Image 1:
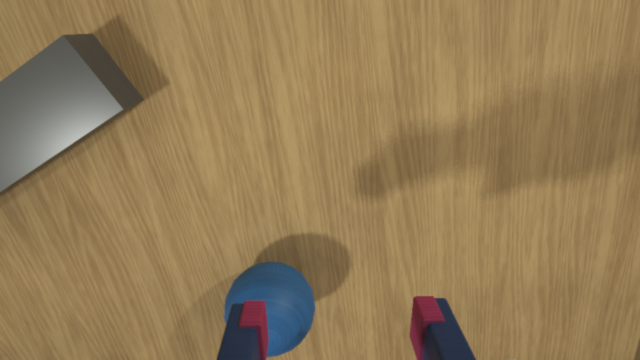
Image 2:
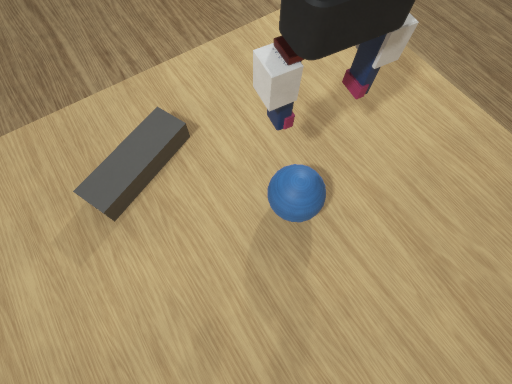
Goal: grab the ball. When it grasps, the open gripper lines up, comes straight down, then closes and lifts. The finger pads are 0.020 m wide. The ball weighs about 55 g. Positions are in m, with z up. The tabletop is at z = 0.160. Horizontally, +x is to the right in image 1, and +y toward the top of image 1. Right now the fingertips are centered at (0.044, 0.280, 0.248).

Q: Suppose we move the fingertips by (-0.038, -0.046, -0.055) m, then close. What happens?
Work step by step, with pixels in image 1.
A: Open fingertips: (218, 314) and (319, 311)
Their height above the table: 0.033 m
Way in: clear.
The fingers overlap it by 0.023 m from their tips.
Width at the pads: 0.054 m
Once gripped, the pads press on it about 10° from head-on.
Weight: about 55 g
Center of mass: (270, 307), 0.001 m horizontally from the middle of where it's gripped
The pads can hold that.
Answer: It's held firmly, and lifts cleanly.

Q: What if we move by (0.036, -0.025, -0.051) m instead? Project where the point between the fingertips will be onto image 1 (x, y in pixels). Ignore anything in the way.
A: (393, 287)

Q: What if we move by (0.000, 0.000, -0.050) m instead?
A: (332, 253)

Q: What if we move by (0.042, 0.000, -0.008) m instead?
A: (430, 304)
